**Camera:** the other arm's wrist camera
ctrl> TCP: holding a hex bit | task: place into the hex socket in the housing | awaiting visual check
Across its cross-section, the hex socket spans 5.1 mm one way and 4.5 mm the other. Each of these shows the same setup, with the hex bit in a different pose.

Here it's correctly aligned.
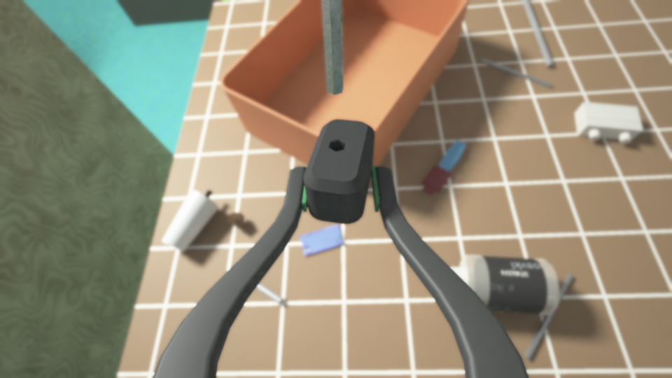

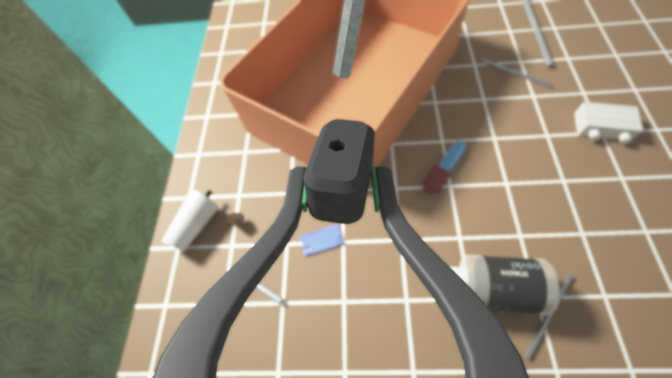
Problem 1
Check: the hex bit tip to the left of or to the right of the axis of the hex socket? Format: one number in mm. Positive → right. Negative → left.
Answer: 2
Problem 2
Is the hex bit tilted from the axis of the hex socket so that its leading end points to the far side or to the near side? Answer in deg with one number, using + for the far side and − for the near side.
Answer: -9.9
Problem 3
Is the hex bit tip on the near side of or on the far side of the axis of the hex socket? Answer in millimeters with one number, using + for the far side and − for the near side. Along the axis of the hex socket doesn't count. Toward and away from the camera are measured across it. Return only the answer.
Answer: -2
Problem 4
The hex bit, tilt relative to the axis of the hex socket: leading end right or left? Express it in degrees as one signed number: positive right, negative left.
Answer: -11.4
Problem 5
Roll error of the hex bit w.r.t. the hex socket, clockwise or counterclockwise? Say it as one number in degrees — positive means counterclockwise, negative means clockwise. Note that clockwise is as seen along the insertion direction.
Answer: -5.4
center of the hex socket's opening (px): (337, 145)
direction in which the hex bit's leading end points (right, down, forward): [-0.17, 0.78, 0.61]

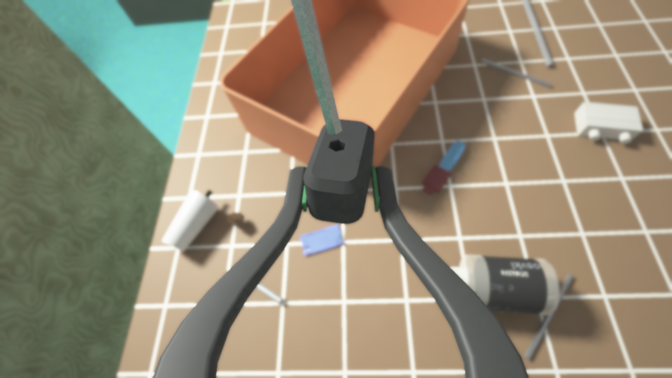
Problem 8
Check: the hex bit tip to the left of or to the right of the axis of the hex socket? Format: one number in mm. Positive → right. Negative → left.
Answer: -1
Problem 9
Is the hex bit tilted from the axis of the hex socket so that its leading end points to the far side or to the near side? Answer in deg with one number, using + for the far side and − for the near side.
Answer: -2.5
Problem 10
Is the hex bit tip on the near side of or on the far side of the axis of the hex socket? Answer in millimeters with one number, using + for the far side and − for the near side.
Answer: -3
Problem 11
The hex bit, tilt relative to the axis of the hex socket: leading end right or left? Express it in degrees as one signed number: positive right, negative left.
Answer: 9.9
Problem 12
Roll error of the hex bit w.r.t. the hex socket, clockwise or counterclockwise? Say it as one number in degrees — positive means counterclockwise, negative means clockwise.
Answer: 22.2
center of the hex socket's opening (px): (337, 145)
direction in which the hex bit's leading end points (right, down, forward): [0.20, 0.68, 0.70]

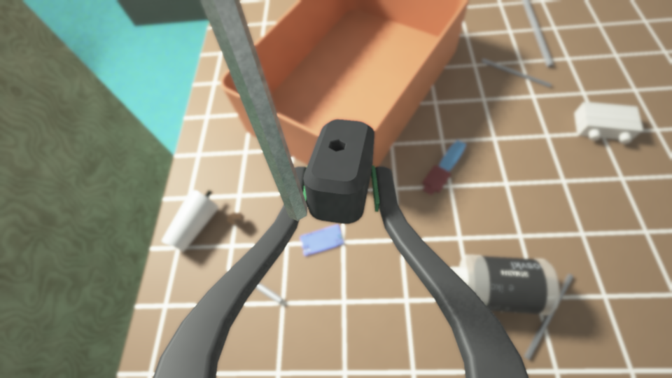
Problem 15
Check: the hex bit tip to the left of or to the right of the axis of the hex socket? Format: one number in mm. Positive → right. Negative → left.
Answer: -11
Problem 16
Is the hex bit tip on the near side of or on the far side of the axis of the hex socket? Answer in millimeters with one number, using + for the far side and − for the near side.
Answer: -30
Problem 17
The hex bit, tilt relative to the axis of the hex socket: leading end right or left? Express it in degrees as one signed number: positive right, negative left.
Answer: 6.2
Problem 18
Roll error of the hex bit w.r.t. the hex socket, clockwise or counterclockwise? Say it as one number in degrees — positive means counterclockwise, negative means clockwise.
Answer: 12.3
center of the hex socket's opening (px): (337, 145)
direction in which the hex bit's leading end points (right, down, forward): [0.13, 0.66, 0.74]

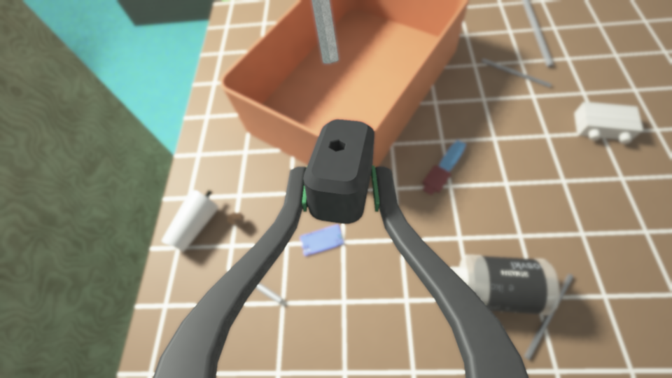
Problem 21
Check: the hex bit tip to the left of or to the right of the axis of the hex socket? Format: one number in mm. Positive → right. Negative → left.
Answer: -1
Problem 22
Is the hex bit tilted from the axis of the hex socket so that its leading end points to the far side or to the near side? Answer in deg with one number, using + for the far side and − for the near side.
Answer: -15.4
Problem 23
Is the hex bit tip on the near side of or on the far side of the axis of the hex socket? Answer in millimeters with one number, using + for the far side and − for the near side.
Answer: 4
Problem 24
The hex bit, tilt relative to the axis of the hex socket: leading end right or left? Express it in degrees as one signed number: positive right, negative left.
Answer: 7.4
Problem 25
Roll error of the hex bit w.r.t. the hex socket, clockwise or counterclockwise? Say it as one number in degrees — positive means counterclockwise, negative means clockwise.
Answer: 13.1
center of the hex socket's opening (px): (337, 145)
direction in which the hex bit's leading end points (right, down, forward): [0.16, 0.83, 0.54]

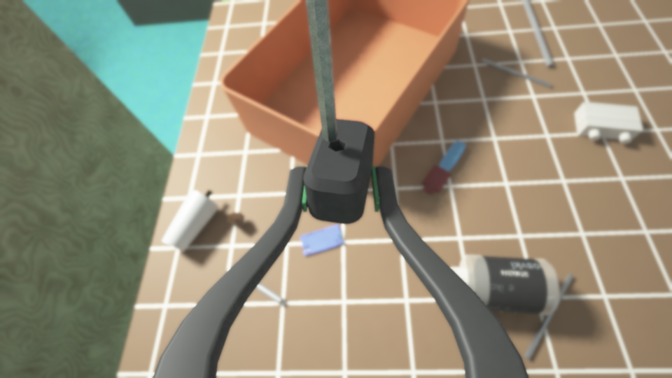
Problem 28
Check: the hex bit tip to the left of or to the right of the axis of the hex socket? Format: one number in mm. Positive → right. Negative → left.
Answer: -2
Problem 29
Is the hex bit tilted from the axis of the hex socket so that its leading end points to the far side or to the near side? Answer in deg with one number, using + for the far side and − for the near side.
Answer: 5.0
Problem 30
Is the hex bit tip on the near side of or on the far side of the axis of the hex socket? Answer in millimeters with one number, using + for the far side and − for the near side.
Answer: -1
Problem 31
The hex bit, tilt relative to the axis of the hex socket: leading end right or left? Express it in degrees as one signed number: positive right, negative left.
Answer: 1.5
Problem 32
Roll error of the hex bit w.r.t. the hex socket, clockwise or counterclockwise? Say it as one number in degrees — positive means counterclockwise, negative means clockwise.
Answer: 1.4
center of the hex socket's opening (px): (337, 145)
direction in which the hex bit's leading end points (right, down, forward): [0.04, 0.60, 0.80]

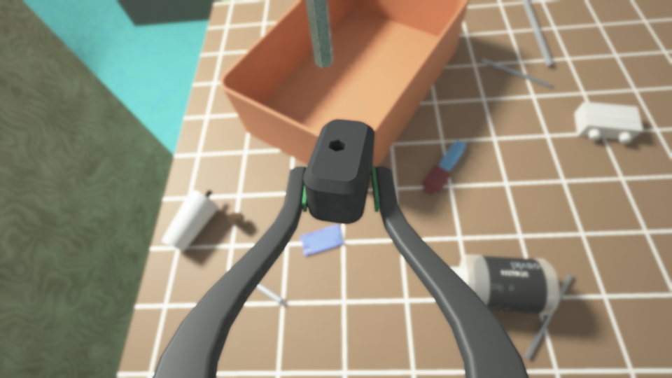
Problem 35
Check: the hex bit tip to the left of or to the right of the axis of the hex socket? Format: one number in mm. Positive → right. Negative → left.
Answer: -2
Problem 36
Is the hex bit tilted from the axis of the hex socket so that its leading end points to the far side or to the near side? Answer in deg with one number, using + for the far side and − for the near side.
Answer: 7.4
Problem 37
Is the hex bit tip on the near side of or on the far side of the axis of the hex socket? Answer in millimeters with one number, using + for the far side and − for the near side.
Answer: 0
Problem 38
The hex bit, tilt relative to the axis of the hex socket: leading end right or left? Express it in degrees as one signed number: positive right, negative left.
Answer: 3.0
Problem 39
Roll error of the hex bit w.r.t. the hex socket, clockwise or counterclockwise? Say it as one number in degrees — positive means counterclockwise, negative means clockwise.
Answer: 0.0
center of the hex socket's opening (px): (337, 145)
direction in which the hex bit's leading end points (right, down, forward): [0.07, 0.56, 0.82]

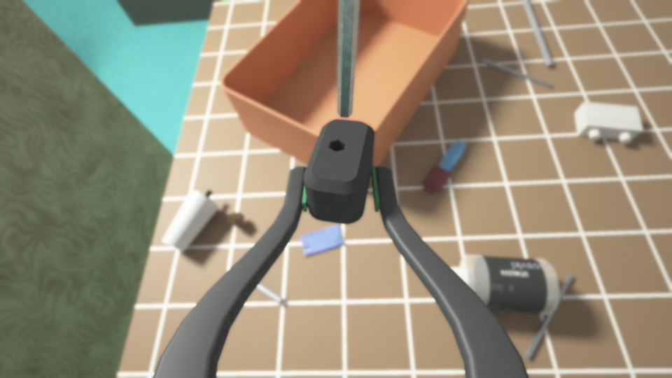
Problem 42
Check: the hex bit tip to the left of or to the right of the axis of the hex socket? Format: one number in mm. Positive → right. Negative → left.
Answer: 2
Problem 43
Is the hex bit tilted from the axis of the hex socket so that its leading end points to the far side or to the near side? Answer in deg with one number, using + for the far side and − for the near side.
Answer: 2.9
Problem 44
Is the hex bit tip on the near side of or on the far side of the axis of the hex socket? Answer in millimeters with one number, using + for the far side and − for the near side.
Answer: 4
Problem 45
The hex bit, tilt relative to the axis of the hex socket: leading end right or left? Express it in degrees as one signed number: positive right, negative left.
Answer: -2.5
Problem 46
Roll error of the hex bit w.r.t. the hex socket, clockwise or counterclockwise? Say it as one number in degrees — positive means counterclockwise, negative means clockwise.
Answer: -21.3
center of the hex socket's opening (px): (337, 145)
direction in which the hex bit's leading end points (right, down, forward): [-0.02, 0.63, 0.78]
